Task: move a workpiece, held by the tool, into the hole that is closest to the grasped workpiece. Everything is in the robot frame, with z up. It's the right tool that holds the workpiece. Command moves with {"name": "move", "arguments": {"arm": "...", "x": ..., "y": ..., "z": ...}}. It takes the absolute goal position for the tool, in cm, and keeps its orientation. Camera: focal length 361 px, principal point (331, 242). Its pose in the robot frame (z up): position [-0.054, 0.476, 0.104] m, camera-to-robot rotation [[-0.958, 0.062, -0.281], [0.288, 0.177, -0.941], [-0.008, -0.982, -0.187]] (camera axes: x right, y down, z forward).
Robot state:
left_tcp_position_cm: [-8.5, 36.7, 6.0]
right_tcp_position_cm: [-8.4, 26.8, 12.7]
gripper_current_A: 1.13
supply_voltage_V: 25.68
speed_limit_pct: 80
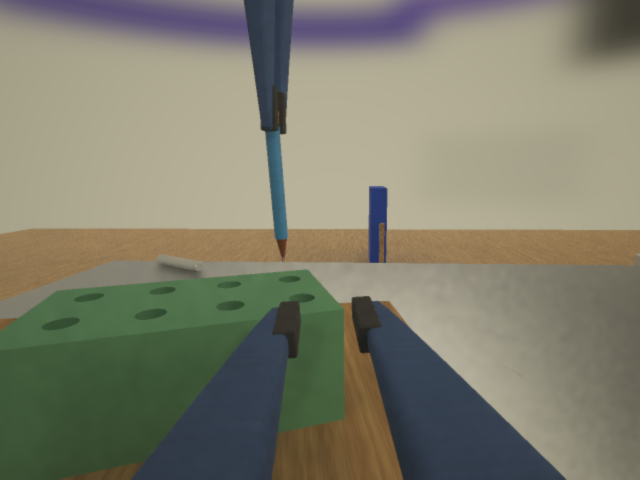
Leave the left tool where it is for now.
{"name": "move", "arguments": {"arm": "left", "x": -8.5, "y": 36.7, "z": 6.0}}
